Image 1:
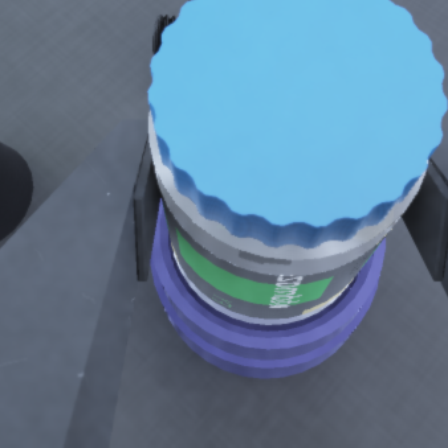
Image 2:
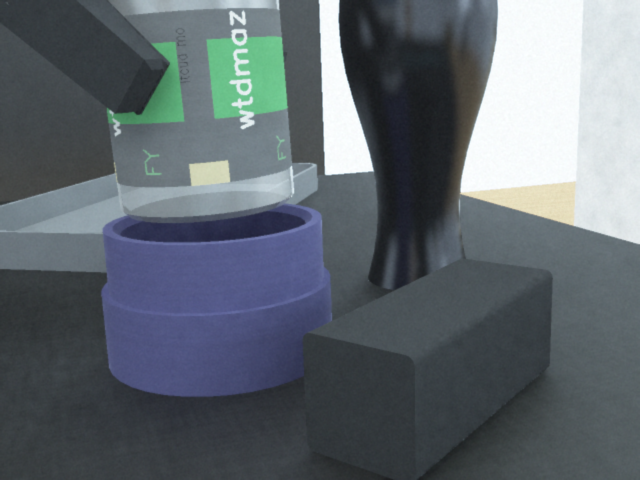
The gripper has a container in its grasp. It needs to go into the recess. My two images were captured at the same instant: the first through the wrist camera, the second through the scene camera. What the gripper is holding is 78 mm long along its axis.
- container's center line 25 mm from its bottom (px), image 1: (273, 195)
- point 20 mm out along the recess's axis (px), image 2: (209, 151)
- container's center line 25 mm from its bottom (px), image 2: (199, 118)
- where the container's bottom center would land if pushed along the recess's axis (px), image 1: (265, 232)

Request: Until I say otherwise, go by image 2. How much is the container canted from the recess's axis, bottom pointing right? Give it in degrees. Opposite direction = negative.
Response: 2

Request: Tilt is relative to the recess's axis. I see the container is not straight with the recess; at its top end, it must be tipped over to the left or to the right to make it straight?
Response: It must be tipped to the right.
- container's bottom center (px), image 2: (209, 205)
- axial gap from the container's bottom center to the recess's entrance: 4.2 mm
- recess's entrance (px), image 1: (266, 227)

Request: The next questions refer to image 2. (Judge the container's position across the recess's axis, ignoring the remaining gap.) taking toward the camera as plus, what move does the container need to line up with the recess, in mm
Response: +1.2 mm

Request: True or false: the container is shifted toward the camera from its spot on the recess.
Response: False
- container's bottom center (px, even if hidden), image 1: (266, 227)
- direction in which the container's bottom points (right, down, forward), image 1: [0.00, 0.44, 0.90]
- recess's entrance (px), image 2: (213, 220)
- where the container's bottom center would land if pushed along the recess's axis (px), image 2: (210, 219)
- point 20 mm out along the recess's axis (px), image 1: (269, 200)
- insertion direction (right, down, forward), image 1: [0.03, 0.47, 0.88]
